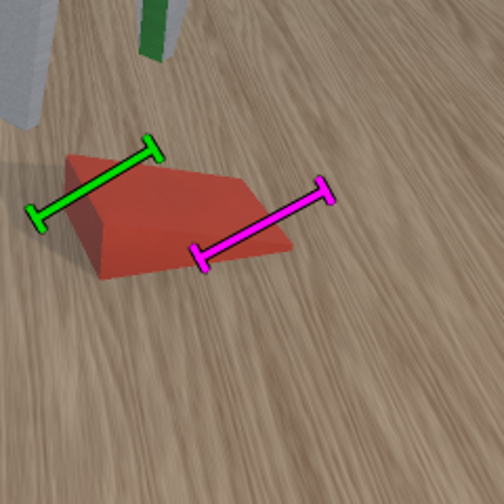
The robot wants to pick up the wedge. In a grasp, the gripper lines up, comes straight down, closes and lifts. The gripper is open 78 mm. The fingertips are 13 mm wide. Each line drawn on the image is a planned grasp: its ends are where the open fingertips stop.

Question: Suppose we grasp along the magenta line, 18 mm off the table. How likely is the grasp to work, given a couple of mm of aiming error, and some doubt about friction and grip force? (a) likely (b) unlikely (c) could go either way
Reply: b
